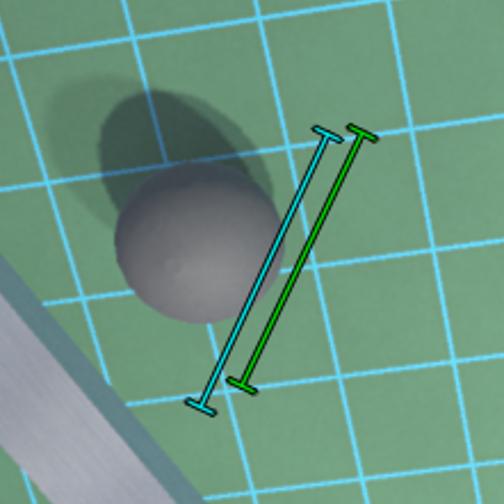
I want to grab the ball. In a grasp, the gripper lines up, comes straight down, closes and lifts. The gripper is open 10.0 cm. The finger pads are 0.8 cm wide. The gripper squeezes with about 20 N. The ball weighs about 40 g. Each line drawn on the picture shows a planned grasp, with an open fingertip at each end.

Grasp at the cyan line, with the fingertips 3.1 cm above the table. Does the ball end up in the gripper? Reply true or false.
false
